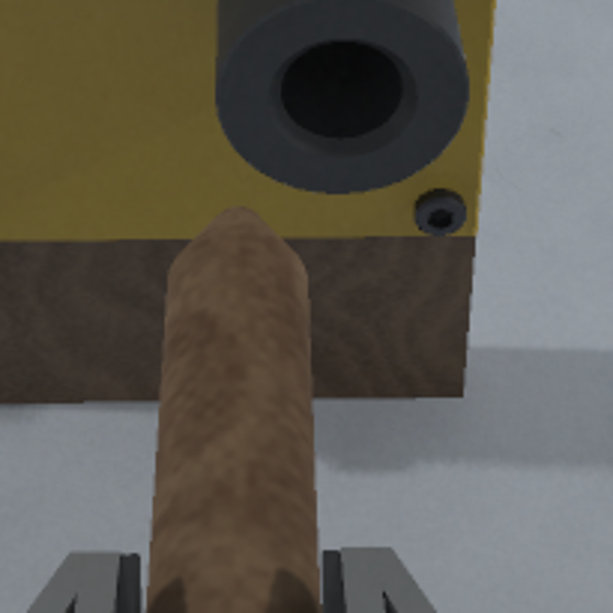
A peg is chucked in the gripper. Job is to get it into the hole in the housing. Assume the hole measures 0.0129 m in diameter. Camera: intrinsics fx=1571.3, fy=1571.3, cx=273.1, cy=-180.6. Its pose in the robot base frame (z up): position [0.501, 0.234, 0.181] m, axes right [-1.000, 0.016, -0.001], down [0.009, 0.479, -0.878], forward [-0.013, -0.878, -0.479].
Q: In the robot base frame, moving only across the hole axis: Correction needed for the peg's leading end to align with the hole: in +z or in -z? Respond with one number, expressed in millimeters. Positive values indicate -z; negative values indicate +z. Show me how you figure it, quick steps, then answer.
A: Move right ≈ 10.8 mm, along [-1.00, 0.00, 0.04]
Move away from the camera ≈ 0.2 mm, along [-0.04, 0.00, -1.00]
z: 10.8 × 0.04 + 0.2 × -1.0 = 0.2 mm
Final answer: -0.2
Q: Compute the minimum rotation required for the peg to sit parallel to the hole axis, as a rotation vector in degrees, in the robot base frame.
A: [0, 0, 0]
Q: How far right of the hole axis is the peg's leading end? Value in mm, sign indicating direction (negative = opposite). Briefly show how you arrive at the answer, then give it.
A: Tip at (238, 223), hole at (342, 99)
Gap along the axis ≈ 18.2 mm
Pushed straight in, it lands at (239, 101)
Its miss has a component of 103.4 px left
Scale that way ≈ 9.55 px/mm
Offset = 103.4 / 9.55 = 10.8 mm
Final answer: -10.8
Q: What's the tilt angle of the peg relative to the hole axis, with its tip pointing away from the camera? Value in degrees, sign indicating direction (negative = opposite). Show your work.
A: If it were straight, the peg would be seen about 43° from end-on
It's seen about 43° from end-on
Its rear end leans 43 - 43 = 0°
Final answer: 0
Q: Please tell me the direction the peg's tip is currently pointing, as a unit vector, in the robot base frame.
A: [-0.01, -1.00, 0.00]
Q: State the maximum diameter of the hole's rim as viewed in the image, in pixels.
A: 123 px
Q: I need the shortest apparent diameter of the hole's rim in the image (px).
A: 97 px
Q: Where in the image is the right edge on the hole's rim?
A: (404, 97)
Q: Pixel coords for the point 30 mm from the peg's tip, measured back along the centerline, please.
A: (234, 496)
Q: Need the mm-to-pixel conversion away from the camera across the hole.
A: 7.6
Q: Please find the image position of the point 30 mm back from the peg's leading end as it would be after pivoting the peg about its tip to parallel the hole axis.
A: (237, 495)
